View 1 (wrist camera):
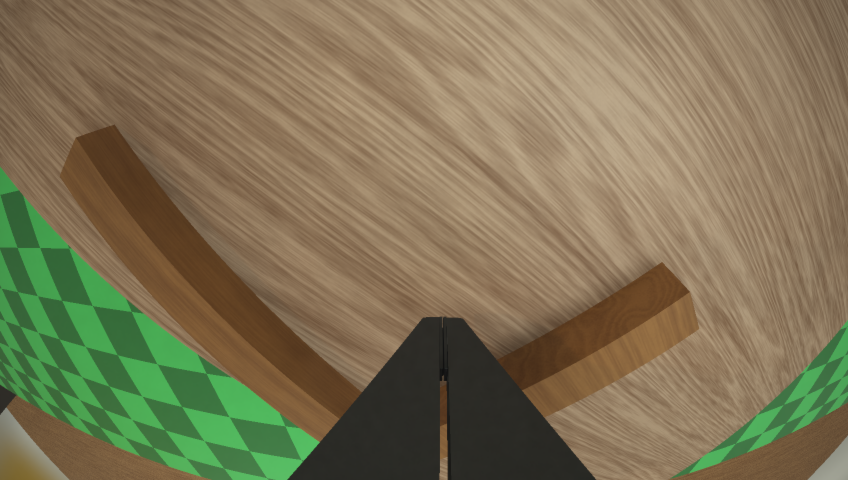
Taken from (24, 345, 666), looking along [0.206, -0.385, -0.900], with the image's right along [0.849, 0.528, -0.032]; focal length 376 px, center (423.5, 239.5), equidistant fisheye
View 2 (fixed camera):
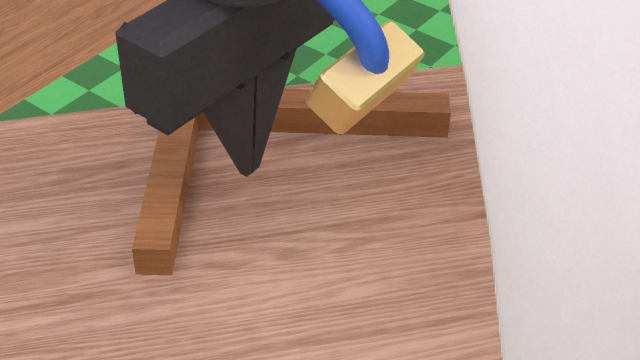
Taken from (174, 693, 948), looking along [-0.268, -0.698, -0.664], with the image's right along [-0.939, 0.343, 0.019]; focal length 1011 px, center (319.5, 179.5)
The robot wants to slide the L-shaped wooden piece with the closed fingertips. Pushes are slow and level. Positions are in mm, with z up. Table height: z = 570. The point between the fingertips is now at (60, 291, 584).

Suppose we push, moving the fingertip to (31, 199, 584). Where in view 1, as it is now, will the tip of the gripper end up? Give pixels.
(257, 428)

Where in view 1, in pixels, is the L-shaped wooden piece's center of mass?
(359, 359)

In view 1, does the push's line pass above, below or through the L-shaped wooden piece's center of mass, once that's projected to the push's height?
Through it

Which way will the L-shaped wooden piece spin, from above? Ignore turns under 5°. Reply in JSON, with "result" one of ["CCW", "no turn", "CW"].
{"result": "no turn"}
